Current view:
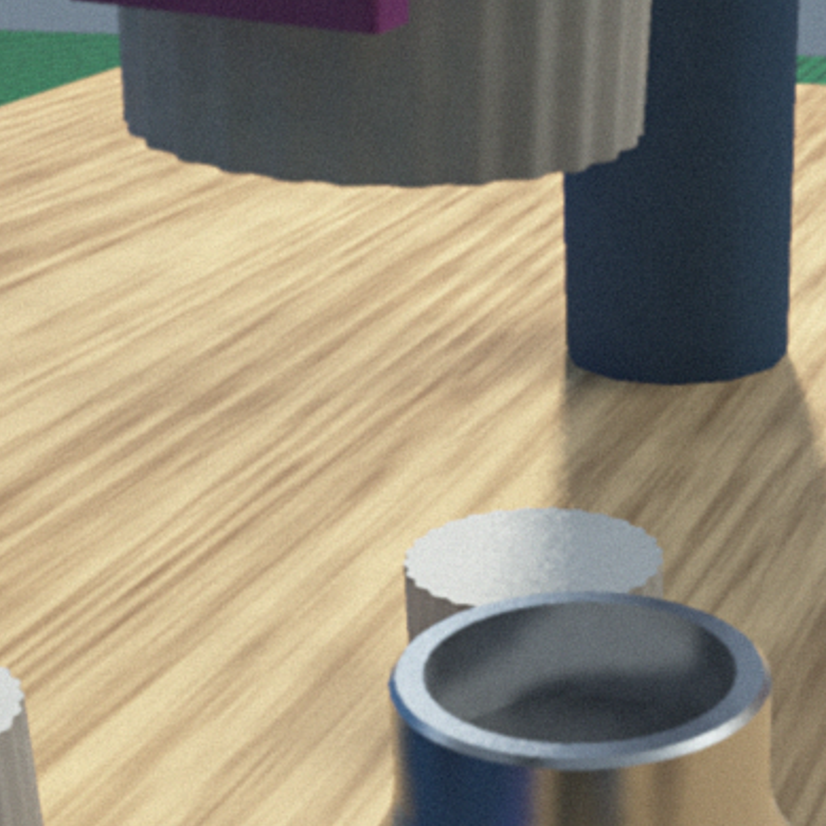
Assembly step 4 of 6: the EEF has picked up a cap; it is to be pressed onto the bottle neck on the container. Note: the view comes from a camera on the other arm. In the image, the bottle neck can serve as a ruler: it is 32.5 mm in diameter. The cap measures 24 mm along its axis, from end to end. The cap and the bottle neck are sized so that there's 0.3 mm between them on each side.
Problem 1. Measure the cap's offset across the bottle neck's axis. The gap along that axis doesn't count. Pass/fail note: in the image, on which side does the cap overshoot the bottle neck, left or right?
Left
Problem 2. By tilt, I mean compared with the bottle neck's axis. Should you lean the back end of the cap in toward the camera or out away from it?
away
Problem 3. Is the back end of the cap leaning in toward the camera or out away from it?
toward
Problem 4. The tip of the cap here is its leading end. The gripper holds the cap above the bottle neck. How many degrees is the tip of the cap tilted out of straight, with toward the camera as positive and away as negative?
-2°
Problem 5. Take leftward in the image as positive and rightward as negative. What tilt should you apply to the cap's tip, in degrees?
-4°
